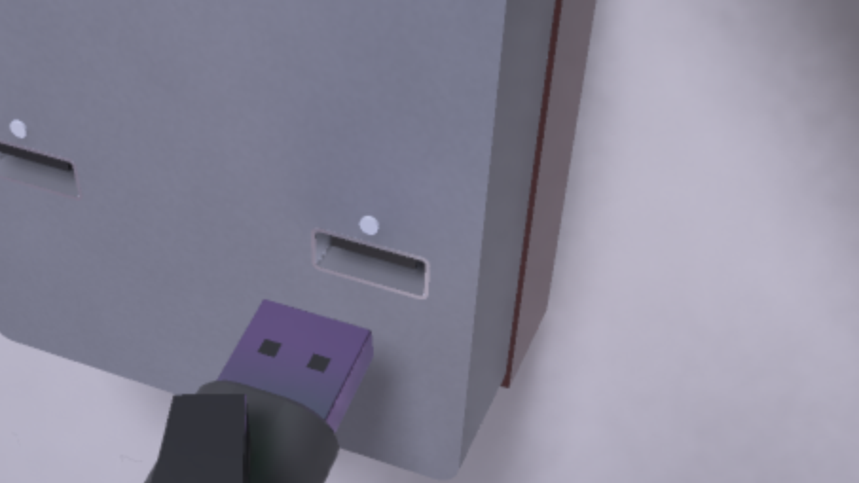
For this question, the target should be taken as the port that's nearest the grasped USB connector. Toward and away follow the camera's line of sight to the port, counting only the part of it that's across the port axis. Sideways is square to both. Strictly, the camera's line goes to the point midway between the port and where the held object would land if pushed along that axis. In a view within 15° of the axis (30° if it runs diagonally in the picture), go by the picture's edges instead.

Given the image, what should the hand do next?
Swing the grasped USB connector's tail end 4 deg left and 8 deg closer to the camera, pivoting on its tip. Move the grasped USB connector 0.8 mm right and 3.0 mm closer to the camera. Then slide it straight in.

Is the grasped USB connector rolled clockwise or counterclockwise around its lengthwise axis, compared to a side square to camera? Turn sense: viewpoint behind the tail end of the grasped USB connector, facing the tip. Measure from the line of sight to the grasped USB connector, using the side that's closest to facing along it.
counterclockwise

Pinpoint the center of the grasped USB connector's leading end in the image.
x=319, y=326

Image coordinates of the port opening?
x=369, y=263

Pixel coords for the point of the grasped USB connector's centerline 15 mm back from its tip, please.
x=256, y=442

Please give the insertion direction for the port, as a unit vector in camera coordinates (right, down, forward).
[0.39, -0.68, 0.62]

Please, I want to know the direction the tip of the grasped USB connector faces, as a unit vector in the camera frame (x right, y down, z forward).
[0.38, -0.78, 0.50]

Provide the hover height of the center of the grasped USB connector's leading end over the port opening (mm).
8.5 mm

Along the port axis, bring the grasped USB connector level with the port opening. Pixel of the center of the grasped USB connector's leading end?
x=352, y=275

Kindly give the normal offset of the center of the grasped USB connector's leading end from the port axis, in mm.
3.1 mm
